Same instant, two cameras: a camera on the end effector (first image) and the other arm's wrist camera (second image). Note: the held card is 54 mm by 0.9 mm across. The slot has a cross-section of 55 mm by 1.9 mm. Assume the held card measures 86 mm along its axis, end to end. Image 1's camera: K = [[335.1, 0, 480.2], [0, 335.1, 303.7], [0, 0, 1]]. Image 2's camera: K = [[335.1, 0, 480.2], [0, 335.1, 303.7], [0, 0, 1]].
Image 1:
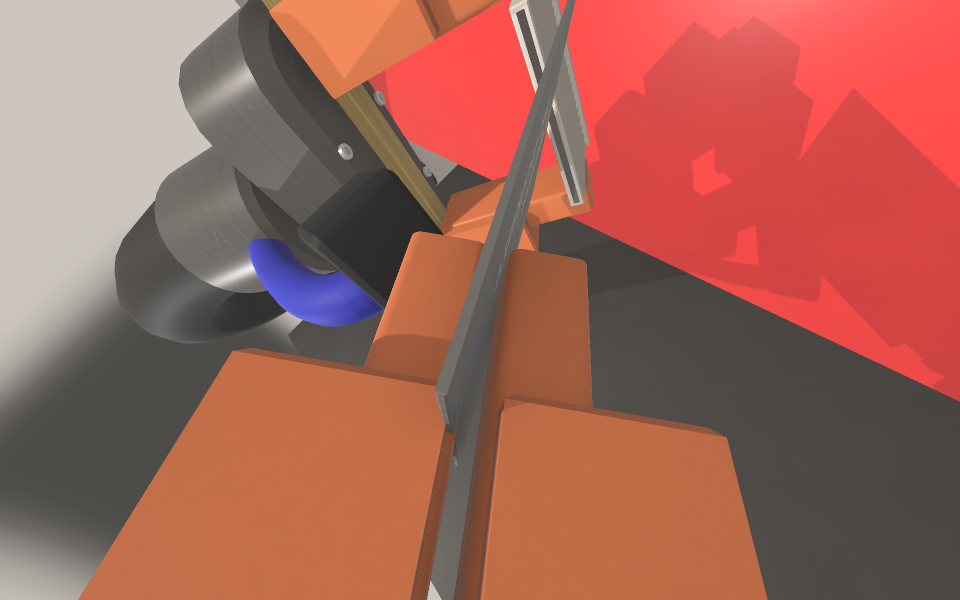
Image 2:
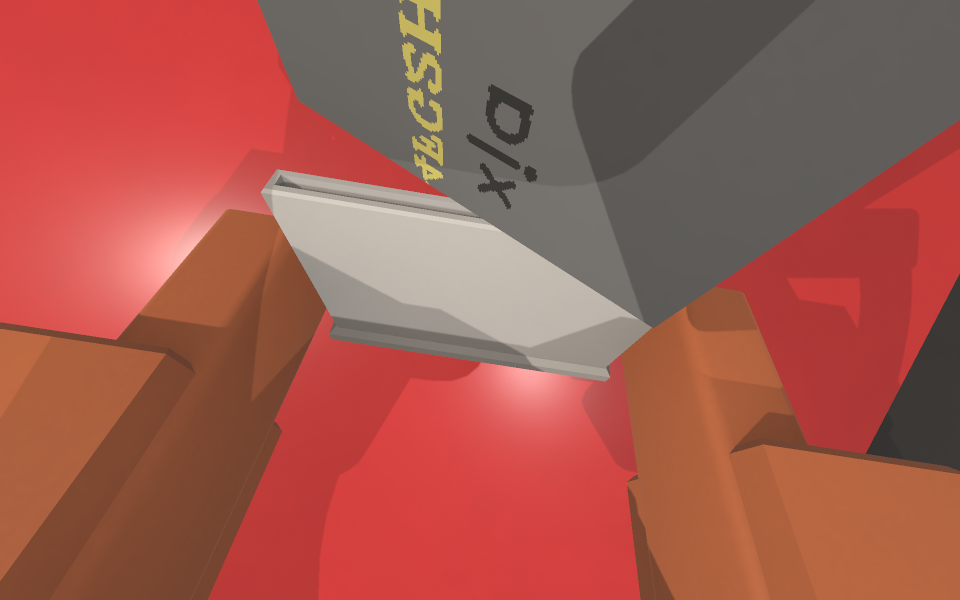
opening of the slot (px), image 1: (554, 126)
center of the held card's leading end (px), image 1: (549, 109)
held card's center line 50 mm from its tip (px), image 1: (508, 251)
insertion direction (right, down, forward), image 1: [0.18, -0.82, 0.54]
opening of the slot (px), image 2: (496, 215)
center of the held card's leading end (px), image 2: (454, 198)
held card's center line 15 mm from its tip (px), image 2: (457, 66)
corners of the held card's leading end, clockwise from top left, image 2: (305, 106), (310, 103), (643, 315), (640, 321)
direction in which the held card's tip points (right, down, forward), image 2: [-0.09, 0.44, 0.89]
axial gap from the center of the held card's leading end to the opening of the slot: 1 mm
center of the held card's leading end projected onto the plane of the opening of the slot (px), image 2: (454, 206)
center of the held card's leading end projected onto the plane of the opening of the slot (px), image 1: (549, 107)
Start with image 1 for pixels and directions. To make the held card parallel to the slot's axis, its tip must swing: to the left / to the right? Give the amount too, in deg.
left, 4.9°
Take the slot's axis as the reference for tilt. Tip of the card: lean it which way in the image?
Left
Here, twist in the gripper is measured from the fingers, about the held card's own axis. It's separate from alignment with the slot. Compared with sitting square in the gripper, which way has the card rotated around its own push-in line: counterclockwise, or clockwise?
It has rotated counterclockwise, by 2.4 degrees.
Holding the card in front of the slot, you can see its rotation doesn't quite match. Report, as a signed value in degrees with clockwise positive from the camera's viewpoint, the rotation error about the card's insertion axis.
+29.0 degrees
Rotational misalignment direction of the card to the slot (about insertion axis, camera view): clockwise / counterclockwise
clockwise
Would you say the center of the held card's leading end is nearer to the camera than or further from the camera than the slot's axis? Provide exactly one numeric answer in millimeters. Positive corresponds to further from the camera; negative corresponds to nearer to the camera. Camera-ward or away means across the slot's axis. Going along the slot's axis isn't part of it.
-5
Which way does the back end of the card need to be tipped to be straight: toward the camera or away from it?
The back end needs to be tipped toward the camera.
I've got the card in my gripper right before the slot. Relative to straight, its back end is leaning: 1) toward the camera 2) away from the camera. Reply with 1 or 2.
2
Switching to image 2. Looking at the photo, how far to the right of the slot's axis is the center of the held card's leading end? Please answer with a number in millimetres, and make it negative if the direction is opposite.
-5
